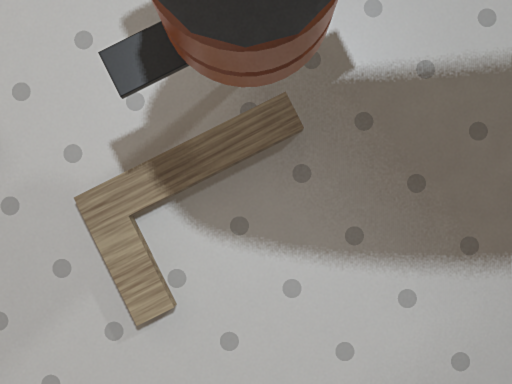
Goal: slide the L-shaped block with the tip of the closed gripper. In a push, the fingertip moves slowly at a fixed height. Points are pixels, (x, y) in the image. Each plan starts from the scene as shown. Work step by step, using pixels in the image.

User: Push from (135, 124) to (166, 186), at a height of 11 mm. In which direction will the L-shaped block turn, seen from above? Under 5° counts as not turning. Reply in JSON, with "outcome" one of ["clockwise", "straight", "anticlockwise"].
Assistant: Center of mass: (173, 195)
Looking along the push, its line passes 1 mm right of the center of mass.
That leaves almost no lever to turn it.
Answer: {"outcome": "straight"}

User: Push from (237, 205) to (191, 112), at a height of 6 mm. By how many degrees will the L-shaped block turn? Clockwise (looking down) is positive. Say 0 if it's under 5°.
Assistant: Center of mass: (173, 195)
Looking along the push, its line passes 30 mm right of the center of mass.
Pushing on the right turns it counterclockwise.
Answer: -31

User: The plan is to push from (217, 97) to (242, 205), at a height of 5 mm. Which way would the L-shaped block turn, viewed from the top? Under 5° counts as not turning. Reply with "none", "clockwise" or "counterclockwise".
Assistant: Center of mass: (173, 195)
Looking along the push, its line passes 37 mm left of the center of mass.
Pushing on the left turns it clockwise.
Answer: clockwise

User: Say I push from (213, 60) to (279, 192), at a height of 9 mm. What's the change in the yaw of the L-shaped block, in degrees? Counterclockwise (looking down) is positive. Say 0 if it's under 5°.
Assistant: Center of mass: (173, 195)
Looking along the push, its line passes 55 mm left of the center of mass.
Pushing on the left turns it clockwise.
Answer: -32

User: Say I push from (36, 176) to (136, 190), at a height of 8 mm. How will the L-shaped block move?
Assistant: Center of mass: (173, 195)
The line of the push goes through the center of mass.
The fingertip meets that side 55° from head-on, so it slides along it, and the force ends up right of the center of mass.
That turns it counterclockwise.
Answer: It slides, and turns counterclockwise by about 10° (seen from above).

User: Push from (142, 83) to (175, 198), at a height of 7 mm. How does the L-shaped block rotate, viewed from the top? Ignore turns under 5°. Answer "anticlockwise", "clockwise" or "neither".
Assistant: Center of mass: (173, 195)
The line of the push goes through the center of mass.
That leaves almost no lever to turn it.
Answer: neither
